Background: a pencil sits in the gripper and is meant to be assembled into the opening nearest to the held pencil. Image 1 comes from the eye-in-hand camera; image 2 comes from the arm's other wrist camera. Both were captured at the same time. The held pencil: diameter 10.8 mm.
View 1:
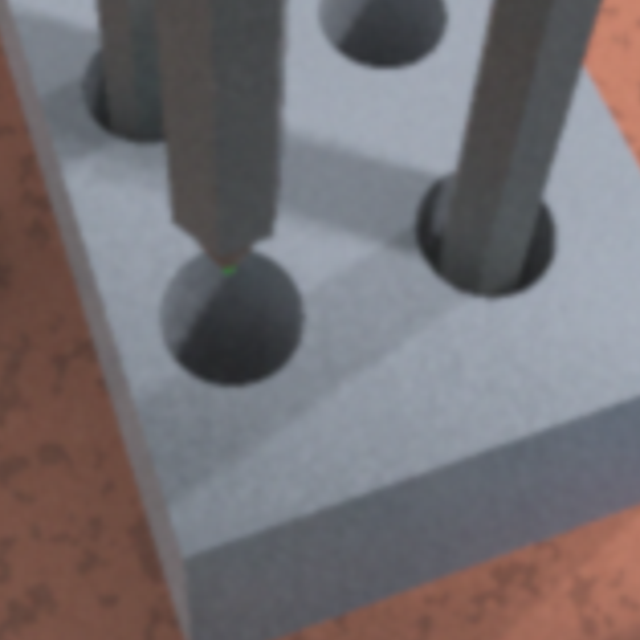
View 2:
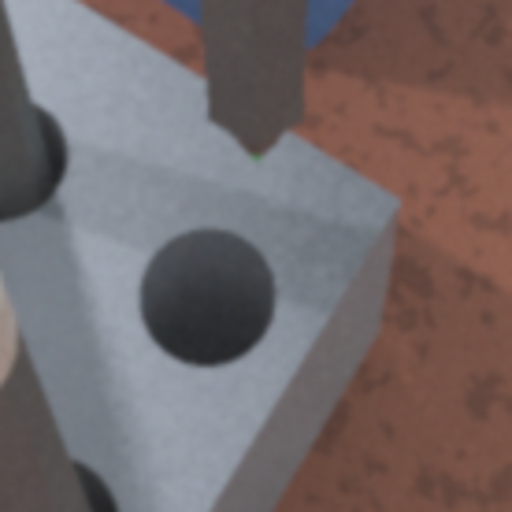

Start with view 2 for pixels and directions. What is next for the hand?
Shift the pencil 6.5 mm to the left and 4.1 mm nearer to the camera. Then guide it straight in.
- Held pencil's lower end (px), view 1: (227, 268)
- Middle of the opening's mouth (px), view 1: (231, 315)
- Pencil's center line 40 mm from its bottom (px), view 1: (224, 61)
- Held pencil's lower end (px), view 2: (257, 156)
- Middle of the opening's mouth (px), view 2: (207, 295)
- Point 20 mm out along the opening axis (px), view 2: (201, 234)
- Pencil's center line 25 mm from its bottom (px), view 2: (255, 48)
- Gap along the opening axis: 30.8 mm
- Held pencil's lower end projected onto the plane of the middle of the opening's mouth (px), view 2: (259, 259)
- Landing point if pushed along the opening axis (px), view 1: (229, 381)
